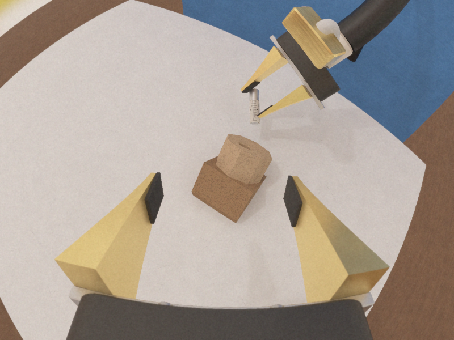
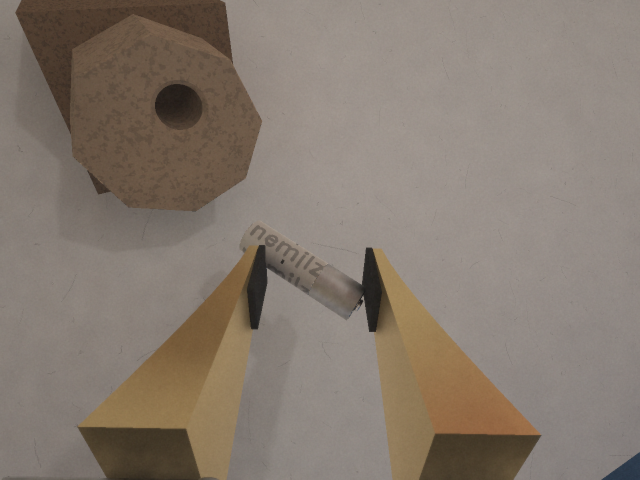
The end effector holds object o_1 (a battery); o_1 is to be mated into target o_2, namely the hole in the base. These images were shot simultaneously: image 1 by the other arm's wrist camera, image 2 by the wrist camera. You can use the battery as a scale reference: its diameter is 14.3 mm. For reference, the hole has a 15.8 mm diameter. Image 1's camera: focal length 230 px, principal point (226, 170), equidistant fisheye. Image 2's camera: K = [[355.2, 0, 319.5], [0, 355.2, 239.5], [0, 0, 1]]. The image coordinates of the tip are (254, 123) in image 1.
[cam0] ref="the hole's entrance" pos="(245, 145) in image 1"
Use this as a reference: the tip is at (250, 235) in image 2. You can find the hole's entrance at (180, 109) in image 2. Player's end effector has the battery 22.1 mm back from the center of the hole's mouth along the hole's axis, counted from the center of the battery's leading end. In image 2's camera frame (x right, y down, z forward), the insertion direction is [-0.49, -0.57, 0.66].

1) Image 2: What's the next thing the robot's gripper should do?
Swing the battery's back end 30 deg to the left and 16 deg toward the top of the picture, pivoting on its tip. Move the battery 10.8 mm to the left and 45.1 mm toward the top of the picture. Then slide it straight in.
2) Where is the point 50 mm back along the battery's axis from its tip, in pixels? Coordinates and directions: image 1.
(254, 90)
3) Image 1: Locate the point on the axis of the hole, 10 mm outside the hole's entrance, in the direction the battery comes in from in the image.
(248, 138)
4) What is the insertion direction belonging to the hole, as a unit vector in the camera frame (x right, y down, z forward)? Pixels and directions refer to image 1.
[-0.40, 0.83, 0.40]
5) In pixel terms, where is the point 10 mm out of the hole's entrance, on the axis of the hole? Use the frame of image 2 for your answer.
(187, 119)
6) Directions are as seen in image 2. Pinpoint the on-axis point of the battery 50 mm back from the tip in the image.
(357, 304)
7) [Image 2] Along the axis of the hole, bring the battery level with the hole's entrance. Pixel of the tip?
(232, 206)
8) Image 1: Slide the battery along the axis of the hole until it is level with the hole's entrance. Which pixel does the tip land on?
(248, 137)
